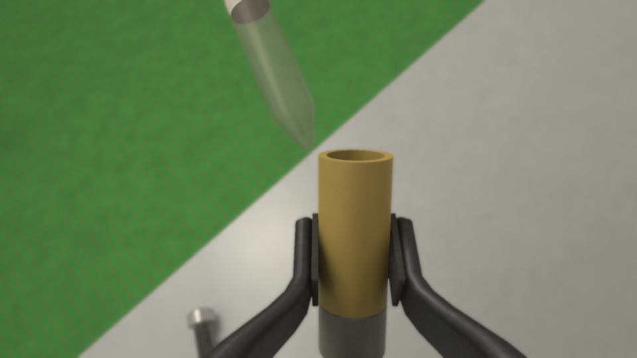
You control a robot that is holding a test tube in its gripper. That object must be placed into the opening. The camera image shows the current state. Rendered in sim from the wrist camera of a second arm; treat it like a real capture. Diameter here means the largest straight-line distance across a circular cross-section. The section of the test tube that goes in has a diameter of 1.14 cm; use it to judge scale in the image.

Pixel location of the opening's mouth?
(355, 155)
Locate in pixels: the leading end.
(309, 148)
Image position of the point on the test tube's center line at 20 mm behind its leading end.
(280, 81)
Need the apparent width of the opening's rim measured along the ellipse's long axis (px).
58
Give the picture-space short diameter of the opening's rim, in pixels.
10
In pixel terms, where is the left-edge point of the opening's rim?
(326, 154)
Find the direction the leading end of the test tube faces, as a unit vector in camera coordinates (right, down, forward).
[0.38, 0.91, -0.18]
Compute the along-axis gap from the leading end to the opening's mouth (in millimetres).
1
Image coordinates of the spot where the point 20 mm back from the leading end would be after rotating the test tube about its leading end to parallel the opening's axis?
(308, 68)
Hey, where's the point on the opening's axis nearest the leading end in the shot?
(355, 151)
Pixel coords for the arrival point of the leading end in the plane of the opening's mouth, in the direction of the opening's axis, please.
(309, 151)
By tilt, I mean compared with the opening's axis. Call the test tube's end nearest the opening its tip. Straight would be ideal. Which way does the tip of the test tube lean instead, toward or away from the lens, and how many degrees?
Toward the lens, 24°
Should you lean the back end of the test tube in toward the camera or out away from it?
toward
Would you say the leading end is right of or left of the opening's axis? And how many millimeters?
12 mm left
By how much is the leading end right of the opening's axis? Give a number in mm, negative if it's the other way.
-12
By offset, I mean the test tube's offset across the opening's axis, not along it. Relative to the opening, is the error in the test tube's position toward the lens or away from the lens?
Away from the lens
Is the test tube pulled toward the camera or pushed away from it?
pushed
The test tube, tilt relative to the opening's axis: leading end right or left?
Right
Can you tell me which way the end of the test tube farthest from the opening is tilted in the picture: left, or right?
Left
